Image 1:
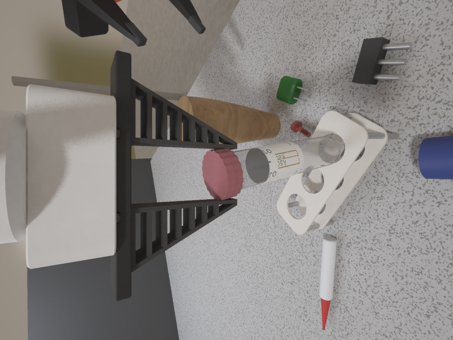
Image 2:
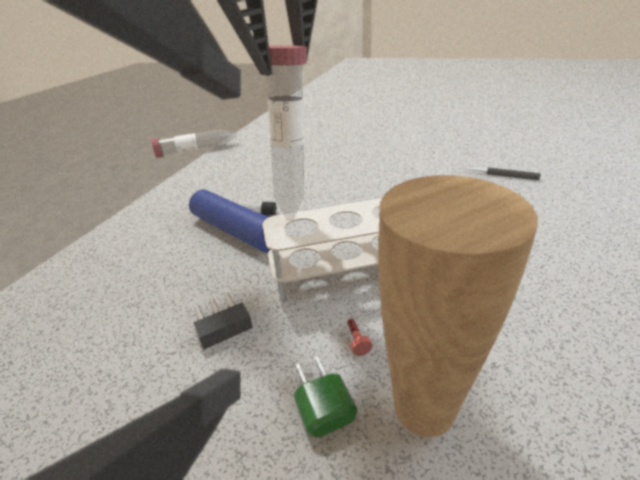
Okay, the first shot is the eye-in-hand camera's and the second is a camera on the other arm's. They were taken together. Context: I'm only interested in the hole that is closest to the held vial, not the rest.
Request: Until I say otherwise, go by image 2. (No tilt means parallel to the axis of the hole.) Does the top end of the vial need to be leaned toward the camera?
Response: Yes
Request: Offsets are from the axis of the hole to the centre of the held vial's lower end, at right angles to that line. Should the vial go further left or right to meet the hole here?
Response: right
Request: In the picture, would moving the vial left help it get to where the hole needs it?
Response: No
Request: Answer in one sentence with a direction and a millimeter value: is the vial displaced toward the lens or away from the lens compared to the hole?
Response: It is displaced 8.3 mm away from the lens.
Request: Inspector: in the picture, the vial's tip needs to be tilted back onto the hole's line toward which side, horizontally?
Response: Right
